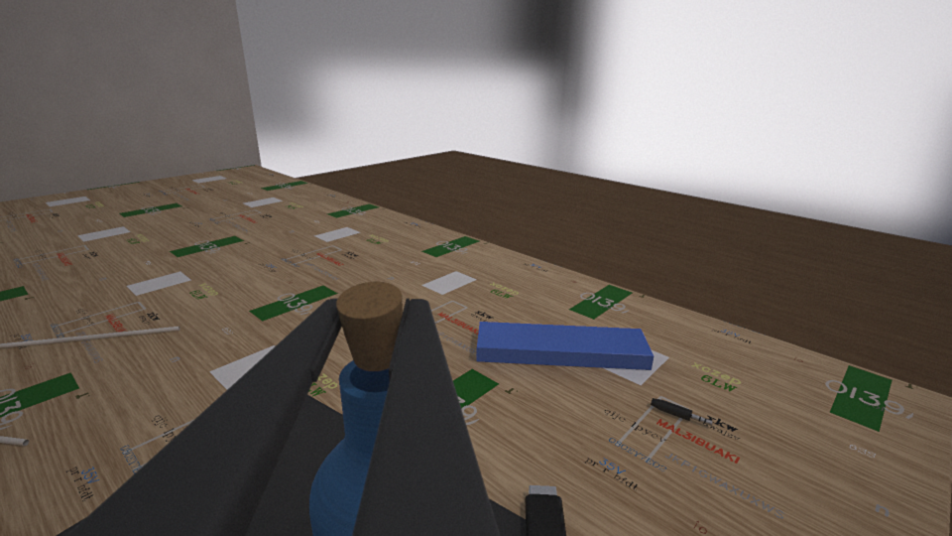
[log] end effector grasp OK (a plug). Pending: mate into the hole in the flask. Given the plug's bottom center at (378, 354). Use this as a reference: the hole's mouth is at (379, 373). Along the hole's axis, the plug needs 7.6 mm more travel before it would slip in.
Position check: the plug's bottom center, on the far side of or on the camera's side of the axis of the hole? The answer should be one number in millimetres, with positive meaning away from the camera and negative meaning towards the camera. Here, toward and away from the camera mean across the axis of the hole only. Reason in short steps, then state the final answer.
Bottom at (378, 354), hole at (379, 373)
Gap along the axis ≈ 7.6 mm
Pushed straight in, it lands at (379, 373)
Its miss has a component of 0.6 px away from the camera
Scale that way ≈ 1.74 px/mm
Offset = 0.6 / 1.74 = 0.3 mm
Final answer: 0.3
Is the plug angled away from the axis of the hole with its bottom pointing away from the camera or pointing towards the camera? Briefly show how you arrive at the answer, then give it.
Bottom at (378, 354)
20 mm back along its center line: (370, 305)
If it were straight, that would be at (374, 300)
The difference has a component of 3.6 px towards the camera
At about 1.46 px/mm, that's 3.6 / 1.46 = 2.5 mm
Its upper end leans asin(2.5 / 20) = 7° that way, so its bottom points away from the camera
Final answer: away
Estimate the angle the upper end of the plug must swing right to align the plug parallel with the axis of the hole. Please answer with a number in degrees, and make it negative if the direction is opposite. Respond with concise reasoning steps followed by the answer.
Bottom at (378, 354)
20 mm back along its center line: (370, 305)
If it were straight, that would be at (374, 300)
The difference has a component of 4.1 px left
At about 3.26 px/mm, that's 4.1 / 3.26 = 1.3 mm
Its upper end leans asin(1.3 / 20) = 4° that way, so its bottom points right
Final answer: 4
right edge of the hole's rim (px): (408, 370)
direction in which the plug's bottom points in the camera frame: [0.02, 0.86, 0.52]
